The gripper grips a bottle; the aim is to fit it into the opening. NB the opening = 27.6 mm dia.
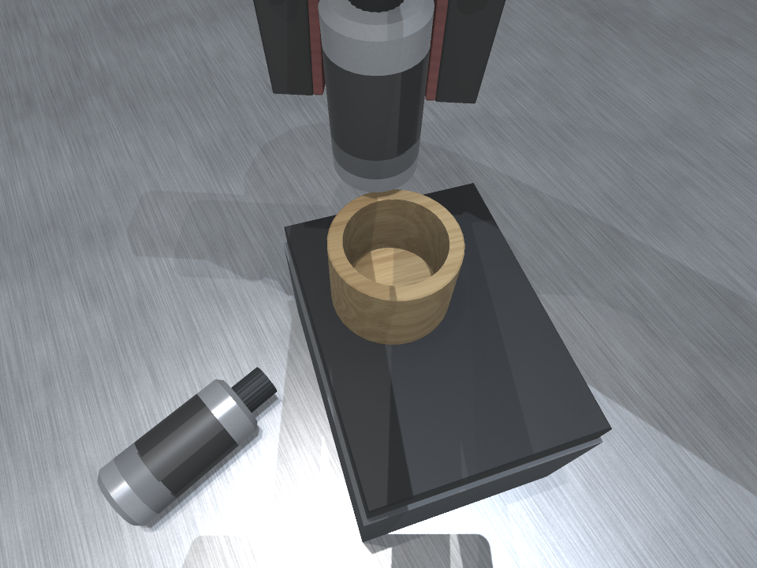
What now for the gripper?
Swing the bottle's rear end 3° away from the viewer, pivoting on its leading end. Shift the bottle 7 mm to the right and 26 mm toward the viewer. Then push it straight in.
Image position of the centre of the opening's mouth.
(396, 240)
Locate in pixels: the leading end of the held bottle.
(375, 164)
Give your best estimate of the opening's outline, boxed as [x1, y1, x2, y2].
[342, 199, 449, 285]
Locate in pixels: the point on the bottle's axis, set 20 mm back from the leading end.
(375, 108)
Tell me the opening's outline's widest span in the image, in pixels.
107
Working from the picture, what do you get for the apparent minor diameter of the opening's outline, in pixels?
86
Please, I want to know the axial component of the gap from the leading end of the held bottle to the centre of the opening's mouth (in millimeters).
1
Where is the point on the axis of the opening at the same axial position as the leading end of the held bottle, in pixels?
(396, 238)
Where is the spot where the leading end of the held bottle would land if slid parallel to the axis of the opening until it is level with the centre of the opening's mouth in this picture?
(375, 166)
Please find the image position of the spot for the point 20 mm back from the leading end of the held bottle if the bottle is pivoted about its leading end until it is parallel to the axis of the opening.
(377, 105)
